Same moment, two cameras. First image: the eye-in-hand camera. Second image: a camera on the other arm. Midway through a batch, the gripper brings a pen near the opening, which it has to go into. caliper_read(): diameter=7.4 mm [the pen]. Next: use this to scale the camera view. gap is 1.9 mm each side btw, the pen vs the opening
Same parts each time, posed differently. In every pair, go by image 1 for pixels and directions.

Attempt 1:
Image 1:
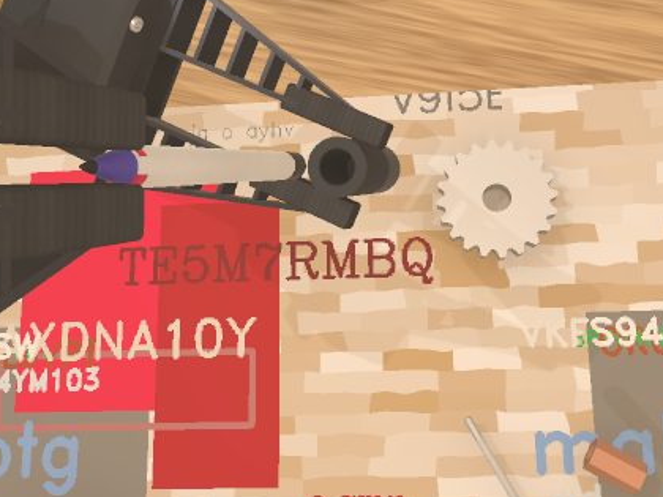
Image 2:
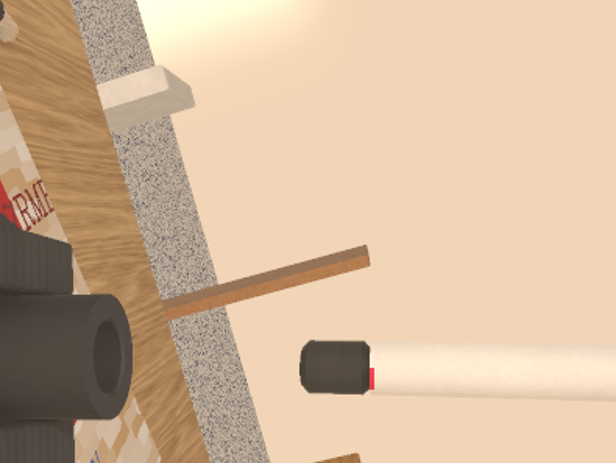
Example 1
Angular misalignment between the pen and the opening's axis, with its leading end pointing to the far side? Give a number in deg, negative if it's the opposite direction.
-2

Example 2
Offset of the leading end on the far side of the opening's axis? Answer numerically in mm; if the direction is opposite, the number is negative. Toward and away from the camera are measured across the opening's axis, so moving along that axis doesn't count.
4.2

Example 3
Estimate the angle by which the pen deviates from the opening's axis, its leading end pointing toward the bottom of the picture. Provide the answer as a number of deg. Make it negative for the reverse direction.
-1

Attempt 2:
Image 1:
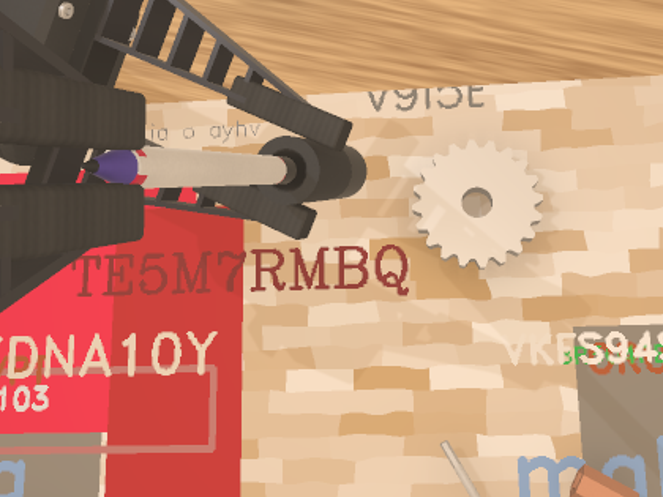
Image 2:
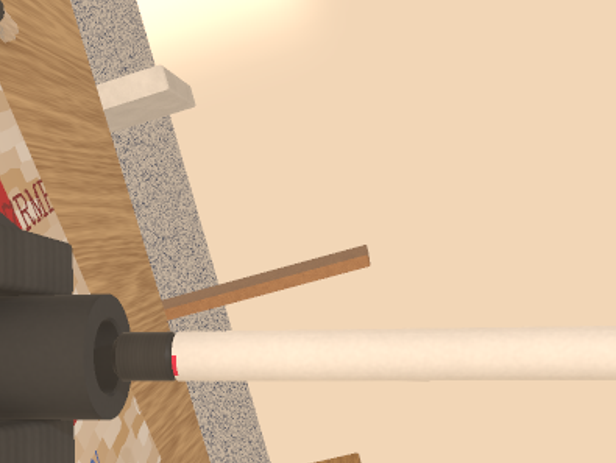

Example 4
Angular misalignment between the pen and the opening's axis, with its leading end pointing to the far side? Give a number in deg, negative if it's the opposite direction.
0

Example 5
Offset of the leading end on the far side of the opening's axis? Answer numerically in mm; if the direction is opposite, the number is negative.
0.0

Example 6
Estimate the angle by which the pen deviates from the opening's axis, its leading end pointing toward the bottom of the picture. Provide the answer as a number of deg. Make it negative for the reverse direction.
0

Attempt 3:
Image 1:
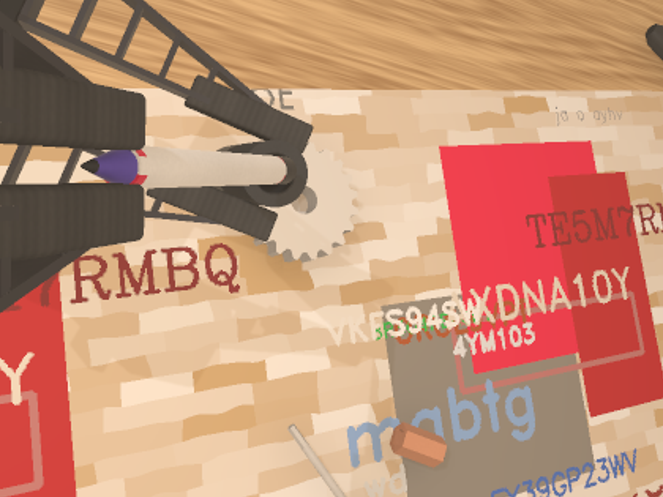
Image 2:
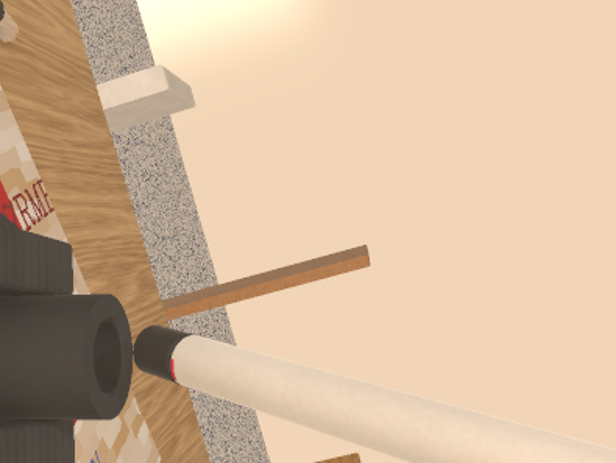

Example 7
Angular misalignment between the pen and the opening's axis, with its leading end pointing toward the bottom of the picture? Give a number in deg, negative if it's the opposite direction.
1

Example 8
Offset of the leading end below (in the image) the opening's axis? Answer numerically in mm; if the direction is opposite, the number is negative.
-1.0

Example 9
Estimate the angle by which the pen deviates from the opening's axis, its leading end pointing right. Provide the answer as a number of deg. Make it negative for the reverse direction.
33

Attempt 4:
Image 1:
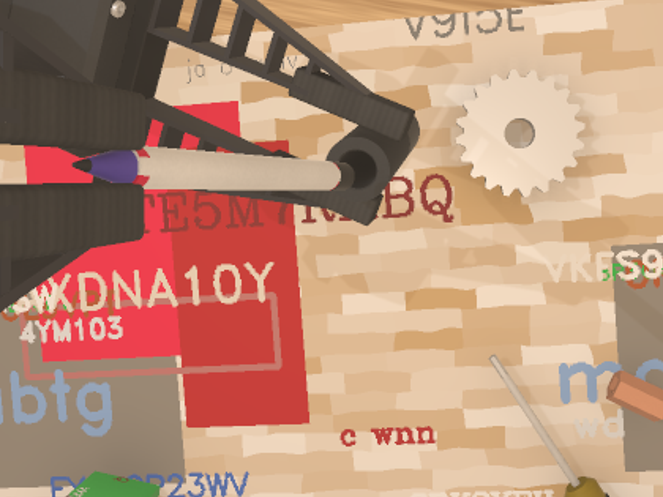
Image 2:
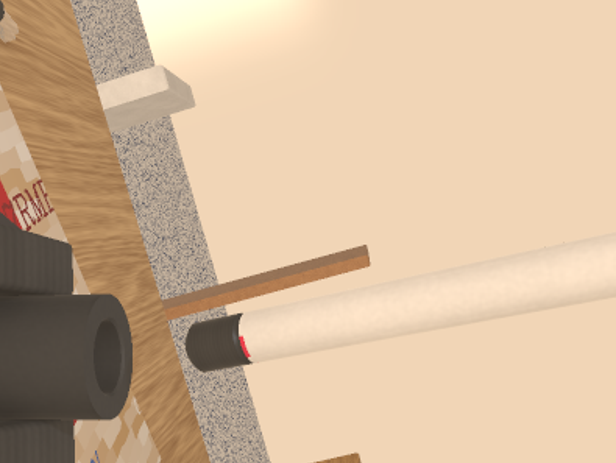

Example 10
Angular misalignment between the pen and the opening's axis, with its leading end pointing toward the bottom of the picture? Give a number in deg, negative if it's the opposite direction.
14

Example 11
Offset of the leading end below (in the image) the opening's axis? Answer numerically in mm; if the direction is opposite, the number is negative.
-1.4

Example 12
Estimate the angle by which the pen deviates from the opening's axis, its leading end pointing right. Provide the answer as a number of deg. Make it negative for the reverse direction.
12

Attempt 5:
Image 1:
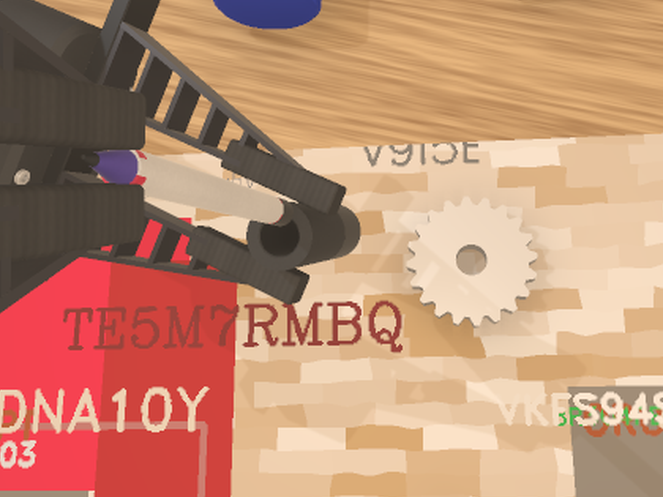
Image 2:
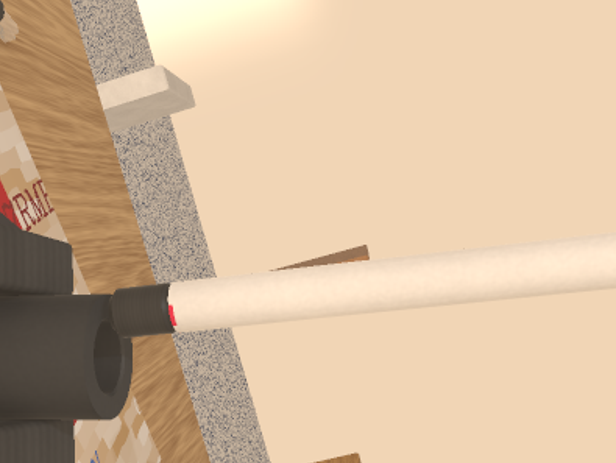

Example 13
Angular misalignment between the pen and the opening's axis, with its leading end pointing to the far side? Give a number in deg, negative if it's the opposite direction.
1

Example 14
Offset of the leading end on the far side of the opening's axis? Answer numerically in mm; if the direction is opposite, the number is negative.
-1.5

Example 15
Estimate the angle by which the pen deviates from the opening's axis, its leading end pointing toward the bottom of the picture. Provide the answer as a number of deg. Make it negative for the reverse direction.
5
